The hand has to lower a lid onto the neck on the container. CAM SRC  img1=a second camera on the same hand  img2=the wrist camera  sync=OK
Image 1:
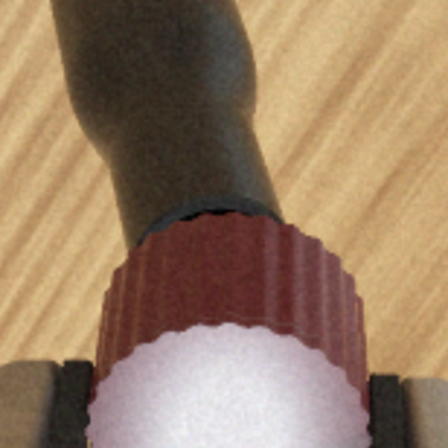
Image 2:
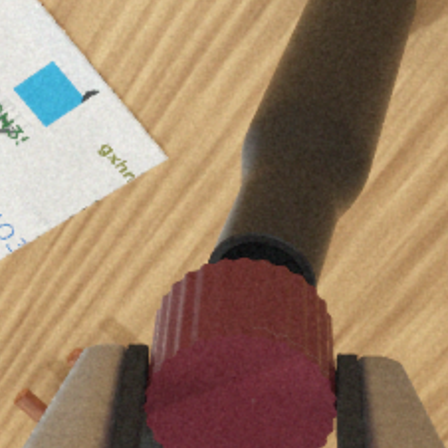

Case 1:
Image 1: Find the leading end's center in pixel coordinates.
(232, 321)

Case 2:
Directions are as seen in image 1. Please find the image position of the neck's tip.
(213, 264)

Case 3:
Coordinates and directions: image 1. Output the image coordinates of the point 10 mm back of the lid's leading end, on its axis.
(229, 403)

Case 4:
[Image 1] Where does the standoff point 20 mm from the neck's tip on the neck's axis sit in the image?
(256, 421)

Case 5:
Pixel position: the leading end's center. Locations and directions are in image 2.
(243, 330)

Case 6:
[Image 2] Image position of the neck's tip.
(260, 280)

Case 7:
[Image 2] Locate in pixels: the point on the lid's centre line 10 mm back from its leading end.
(241, 387)

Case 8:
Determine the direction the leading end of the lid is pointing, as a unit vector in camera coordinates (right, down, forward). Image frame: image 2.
[0.05, -0.52, 0.85]

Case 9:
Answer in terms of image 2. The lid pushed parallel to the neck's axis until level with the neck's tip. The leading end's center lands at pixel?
(259, 286)

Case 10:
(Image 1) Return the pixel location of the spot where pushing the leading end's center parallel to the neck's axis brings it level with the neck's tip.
(214, 254)

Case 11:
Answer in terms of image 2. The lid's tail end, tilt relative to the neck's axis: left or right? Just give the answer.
right

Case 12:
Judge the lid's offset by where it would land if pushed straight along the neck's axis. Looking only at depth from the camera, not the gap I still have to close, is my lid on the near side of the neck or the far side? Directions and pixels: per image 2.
It's on the far side.
